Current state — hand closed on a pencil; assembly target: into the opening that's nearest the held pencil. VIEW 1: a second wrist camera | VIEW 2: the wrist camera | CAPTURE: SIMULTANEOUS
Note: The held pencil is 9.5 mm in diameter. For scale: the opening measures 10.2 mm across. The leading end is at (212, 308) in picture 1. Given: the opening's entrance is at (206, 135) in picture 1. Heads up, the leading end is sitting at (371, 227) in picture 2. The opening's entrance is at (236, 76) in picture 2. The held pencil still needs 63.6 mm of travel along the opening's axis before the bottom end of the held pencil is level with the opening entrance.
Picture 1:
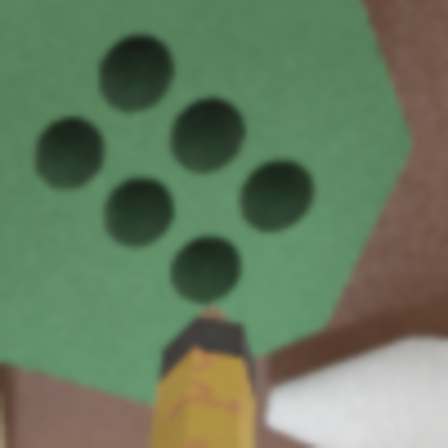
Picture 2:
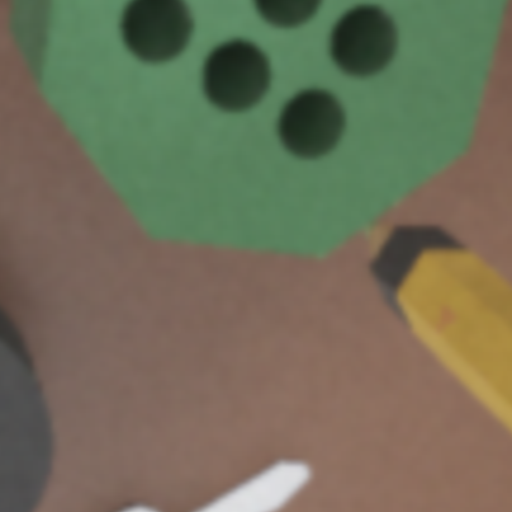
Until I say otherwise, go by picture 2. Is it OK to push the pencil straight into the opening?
Not yet. Swing the pencil's tail end 2 deg left, pivoting on its leading end. Then push it straight in.
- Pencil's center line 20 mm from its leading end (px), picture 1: (206, 389)
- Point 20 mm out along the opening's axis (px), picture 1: (208, 181)
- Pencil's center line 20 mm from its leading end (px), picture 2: (438, 288)
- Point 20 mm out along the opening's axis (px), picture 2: (271, 116)
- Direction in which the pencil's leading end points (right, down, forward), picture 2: [-0.27, -0.52, 0.81]
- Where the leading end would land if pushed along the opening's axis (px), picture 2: (237, 76)
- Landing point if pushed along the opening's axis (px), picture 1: (205, 136)
